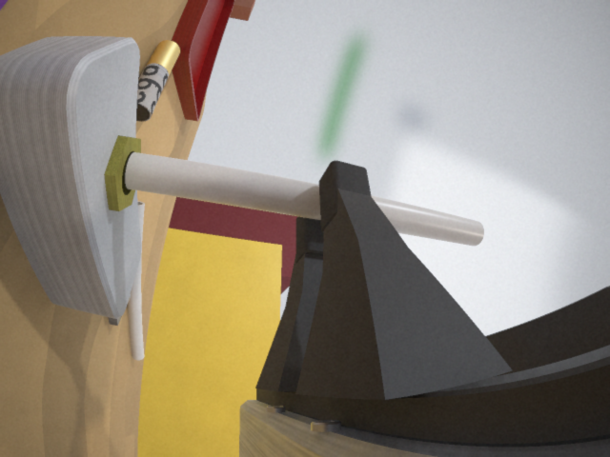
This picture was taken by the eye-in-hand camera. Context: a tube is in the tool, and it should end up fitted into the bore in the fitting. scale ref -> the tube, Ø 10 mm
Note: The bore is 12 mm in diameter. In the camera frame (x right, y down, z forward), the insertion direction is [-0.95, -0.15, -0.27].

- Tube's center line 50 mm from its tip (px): [308, 200]
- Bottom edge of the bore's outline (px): [126, 195]
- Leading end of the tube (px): [131, 170]

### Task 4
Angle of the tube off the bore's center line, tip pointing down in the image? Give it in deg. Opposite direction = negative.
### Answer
0.0
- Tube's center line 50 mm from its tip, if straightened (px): [308, 200]
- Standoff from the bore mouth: 0.2 mm
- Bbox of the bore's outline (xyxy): [121, 151, 136, 195]
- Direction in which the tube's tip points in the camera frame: [-0.95, -0.15, -0.27]
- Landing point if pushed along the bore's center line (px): [131, 170]
